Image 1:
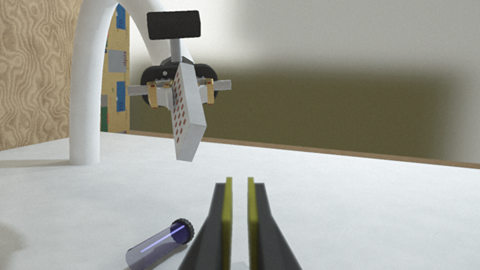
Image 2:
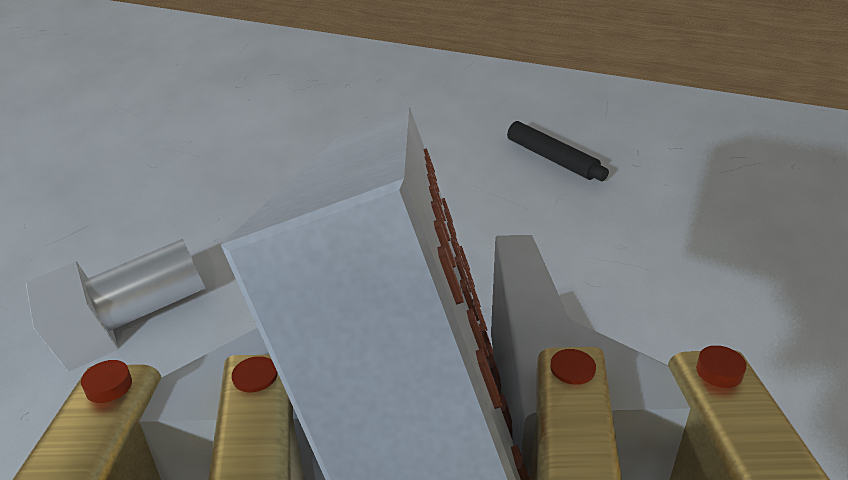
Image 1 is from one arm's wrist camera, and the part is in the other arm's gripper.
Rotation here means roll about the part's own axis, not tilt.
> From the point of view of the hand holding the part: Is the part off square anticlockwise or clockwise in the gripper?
Anticlockwise
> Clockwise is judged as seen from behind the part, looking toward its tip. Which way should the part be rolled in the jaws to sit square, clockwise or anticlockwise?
Clockwise
